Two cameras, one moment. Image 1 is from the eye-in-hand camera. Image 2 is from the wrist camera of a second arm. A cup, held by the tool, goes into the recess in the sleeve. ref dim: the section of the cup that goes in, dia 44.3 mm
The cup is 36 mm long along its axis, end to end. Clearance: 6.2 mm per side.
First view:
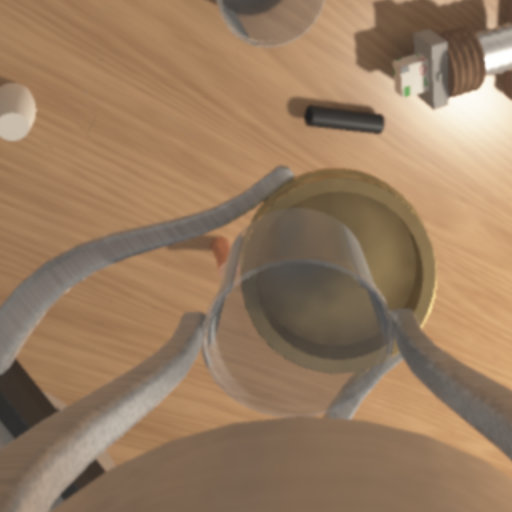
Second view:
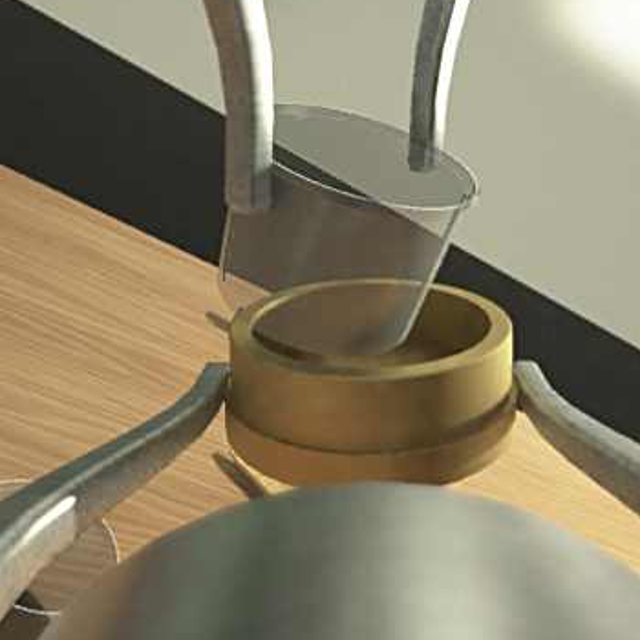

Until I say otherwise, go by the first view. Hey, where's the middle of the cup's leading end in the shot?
(295, 269)
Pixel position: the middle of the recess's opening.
(339, 275)
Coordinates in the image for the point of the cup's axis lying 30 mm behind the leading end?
(297, 328)
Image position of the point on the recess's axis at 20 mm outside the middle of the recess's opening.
(343, 291)
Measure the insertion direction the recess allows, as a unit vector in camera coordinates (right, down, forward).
[-0.04, -0.01, 1.00]
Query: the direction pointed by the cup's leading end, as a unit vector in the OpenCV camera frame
[-0.06, -0.36, 0.93]
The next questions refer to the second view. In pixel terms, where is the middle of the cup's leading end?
(316, 296)
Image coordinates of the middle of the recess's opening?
(371, 319)
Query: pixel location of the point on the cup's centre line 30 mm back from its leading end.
(353, 175)
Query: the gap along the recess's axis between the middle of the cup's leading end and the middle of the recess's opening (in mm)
8.9 mm
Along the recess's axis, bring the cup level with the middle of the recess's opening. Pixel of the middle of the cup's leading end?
(316, 333)
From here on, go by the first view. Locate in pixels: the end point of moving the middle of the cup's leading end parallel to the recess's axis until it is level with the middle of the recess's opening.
(295, 263)
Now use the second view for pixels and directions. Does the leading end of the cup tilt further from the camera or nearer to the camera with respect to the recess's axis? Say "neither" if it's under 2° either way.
Further
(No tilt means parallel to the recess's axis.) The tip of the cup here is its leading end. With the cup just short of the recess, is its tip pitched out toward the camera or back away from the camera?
Back away from the camera
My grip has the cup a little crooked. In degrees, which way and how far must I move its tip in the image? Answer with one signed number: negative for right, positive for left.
-16°
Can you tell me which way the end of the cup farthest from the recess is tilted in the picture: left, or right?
Right
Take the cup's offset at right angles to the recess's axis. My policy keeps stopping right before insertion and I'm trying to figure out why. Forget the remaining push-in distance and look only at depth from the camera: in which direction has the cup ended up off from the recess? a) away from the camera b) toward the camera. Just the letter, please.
b
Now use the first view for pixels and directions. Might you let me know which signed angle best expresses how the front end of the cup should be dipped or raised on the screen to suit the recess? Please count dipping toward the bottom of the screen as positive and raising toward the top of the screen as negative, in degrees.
+20°
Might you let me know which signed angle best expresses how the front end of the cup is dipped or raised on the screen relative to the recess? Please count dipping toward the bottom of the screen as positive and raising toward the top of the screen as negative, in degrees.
-20°
